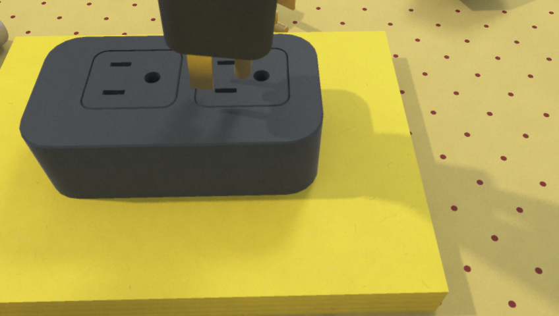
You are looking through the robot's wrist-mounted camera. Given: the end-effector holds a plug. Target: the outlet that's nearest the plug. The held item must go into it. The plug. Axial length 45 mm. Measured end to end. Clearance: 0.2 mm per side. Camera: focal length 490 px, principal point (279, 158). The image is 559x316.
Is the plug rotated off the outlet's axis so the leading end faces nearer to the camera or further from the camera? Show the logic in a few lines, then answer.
If it were straight, the plug would be seen about 48° from end-on
It's seen about 38° from end-on
Its tail end leans 48 - 38 = 10° nearer to the camera, so its leading end points further from the camera
=> further
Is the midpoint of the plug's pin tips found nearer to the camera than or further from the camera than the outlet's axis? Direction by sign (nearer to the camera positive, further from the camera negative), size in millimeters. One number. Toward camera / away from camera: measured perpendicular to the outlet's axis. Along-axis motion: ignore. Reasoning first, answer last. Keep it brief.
Leading end at (222, 71), outlet at (242, 76)
Gap along the axis ≈ 9.4 mm
Pushed straight in, it lands at (225, 94)
Its miss has a component of 17.0 px nearer to the camera
Scale that way ≈ 2.25 px/mm
Offset = 17.0 / 2.25 = 7.6 mm
=> 7.6
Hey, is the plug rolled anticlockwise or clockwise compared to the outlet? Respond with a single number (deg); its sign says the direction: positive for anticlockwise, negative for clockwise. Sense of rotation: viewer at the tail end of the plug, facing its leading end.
-3
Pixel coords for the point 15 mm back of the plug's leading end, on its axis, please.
(221, 36)
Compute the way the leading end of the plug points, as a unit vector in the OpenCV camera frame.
[-0.09, 0.47, 0.88]
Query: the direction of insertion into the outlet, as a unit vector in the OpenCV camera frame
[0.00, 0.61, 0.79]
